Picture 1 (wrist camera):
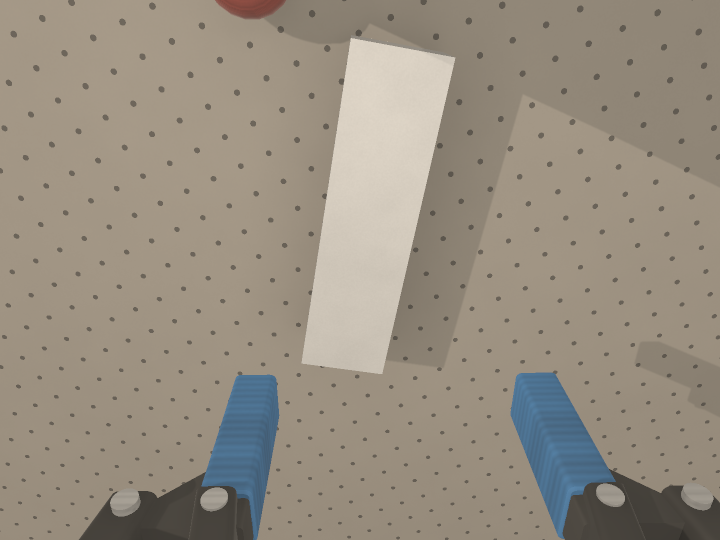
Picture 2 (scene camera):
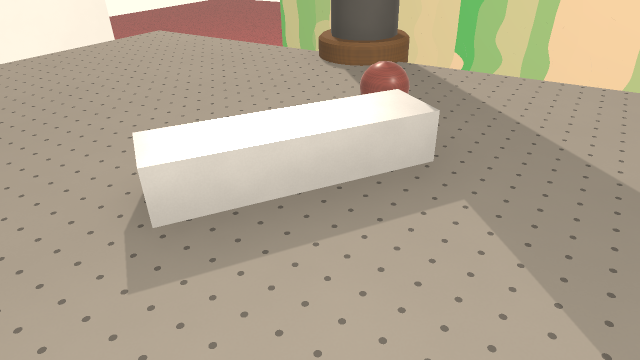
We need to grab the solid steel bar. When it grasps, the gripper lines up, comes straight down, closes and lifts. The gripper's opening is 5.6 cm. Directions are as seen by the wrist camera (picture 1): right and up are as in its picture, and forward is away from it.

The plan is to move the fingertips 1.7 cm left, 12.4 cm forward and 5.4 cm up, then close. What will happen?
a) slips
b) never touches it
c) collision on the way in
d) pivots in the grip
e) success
c

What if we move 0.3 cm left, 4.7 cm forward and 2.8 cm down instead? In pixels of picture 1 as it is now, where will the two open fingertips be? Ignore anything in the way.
[290, 447] and [462, 446]

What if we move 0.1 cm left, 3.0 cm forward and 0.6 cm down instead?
[289, 393] and [480, 391]

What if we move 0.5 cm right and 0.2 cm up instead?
[297, 387] and [532, 385]
